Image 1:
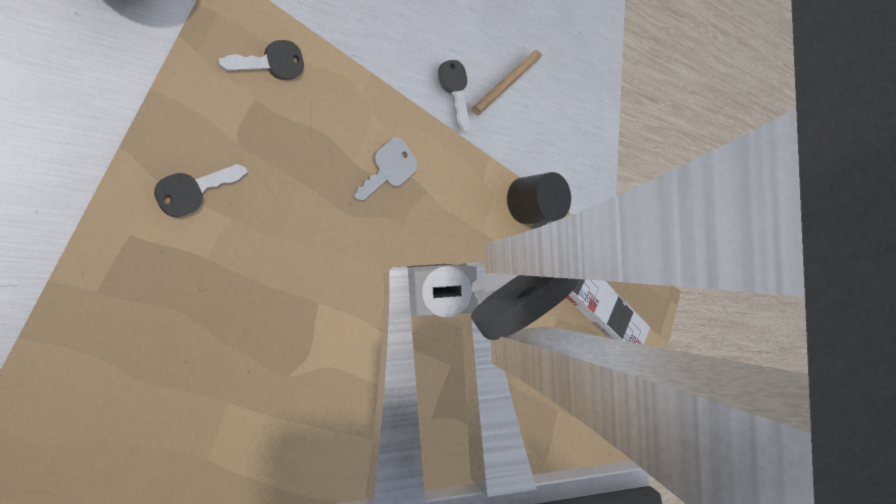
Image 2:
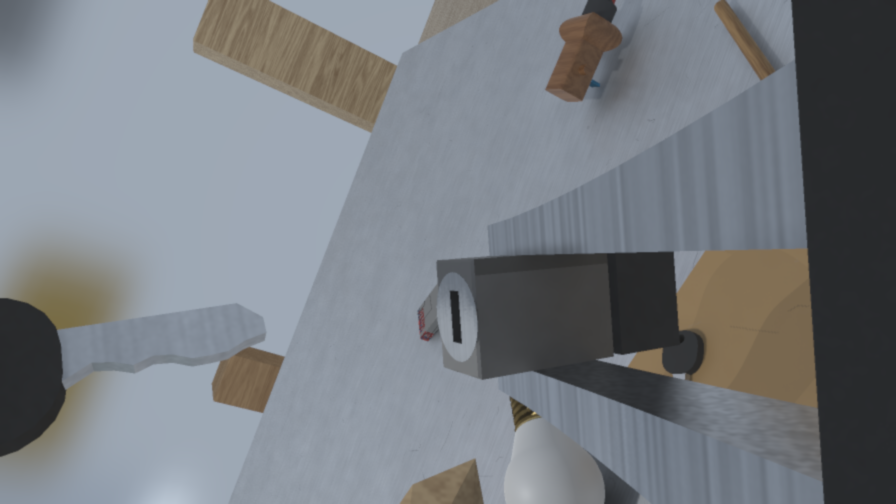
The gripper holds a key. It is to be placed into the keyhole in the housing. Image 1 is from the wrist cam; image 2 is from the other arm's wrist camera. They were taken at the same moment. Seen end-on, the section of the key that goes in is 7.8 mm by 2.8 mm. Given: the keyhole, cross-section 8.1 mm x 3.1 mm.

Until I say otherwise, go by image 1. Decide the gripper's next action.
Tilt the key's back end 3° right, pivoting on its tip. Roll it 31° clockwise, as seen from its back end. Move the key 1 mm left and 3 mm down in the image. Then slide it straight in.

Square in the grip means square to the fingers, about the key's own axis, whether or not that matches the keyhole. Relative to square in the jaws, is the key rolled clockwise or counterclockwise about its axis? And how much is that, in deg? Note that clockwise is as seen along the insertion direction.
counterclockwise, 31°

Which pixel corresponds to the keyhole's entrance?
[447, 291]

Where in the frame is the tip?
[479, 285]

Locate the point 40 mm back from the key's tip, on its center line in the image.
[534, 301]

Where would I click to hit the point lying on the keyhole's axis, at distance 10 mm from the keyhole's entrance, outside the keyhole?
[456, 294]

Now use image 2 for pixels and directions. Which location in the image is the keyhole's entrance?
[456, 316]

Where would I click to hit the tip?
[263, 329]

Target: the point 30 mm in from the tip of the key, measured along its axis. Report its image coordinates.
[4, 373]

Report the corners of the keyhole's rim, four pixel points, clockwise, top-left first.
[449, 290], [458, 291], [462, 344], [453, 341]

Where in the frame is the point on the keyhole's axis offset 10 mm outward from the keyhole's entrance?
[395, 324]

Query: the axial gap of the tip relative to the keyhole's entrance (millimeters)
28 mm

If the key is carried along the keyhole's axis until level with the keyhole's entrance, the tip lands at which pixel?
[446, 307]

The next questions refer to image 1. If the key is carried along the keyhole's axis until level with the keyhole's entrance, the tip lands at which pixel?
[450, 279]

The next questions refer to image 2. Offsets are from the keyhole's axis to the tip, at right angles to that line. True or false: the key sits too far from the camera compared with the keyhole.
True
